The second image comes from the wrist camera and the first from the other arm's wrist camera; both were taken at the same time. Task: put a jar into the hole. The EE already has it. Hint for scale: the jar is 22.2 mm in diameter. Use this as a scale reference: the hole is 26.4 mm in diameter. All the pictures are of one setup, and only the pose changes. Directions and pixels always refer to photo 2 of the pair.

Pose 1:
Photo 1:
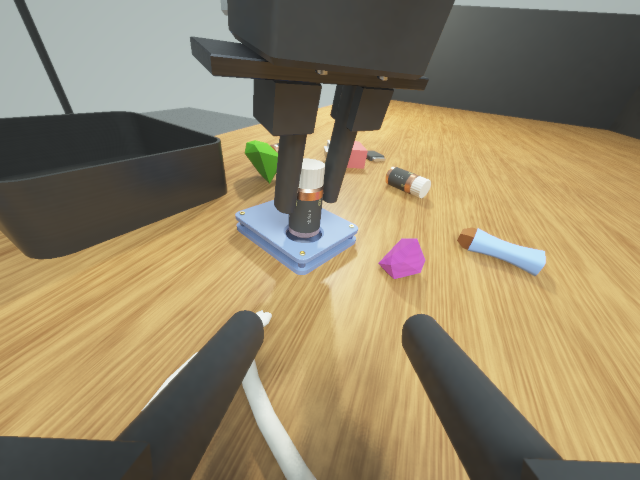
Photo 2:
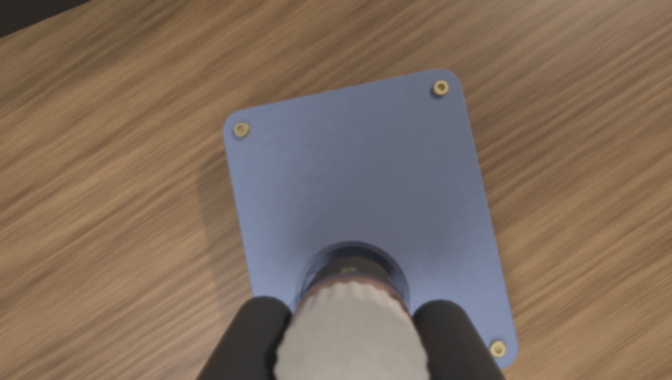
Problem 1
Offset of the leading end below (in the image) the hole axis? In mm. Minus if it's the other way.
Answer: 0
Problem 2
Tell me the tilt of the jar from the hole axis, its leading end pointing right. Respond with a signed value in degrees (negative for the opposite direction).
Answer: 0
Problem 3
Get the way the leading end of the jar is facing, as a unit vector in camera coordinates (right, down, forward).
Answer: [0.04, 0.05, 1.00]
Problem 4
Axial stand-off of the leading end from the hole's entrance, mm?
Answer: 0 mm

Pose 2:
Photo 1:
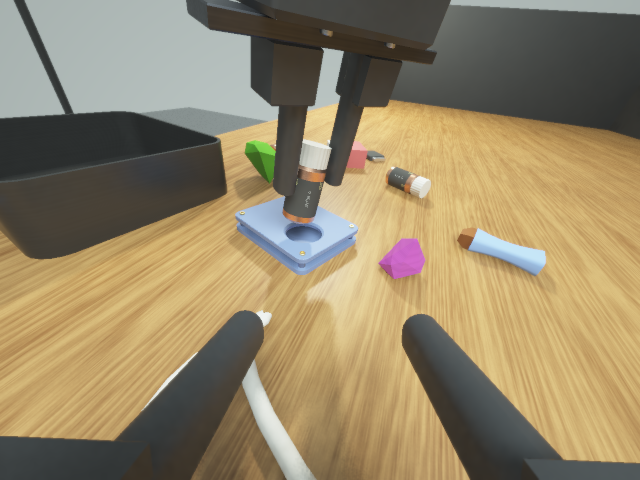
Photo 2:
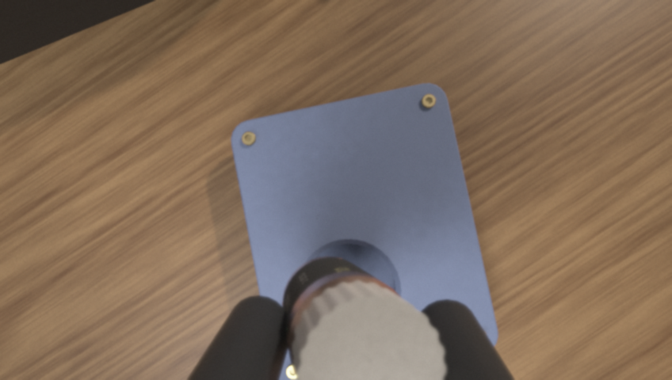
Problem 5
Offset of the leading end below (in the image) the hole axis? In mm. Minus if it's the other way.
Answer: 0
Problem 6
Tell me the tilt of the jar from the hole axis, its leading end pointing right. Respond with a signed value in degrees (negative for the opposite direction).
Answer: -11
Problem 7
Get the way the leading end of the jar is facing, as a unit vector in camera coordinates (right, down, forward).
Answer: [-0.16, 0.05, 0.99]
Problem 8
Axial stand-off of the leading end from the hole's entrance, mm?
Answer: 12 mm
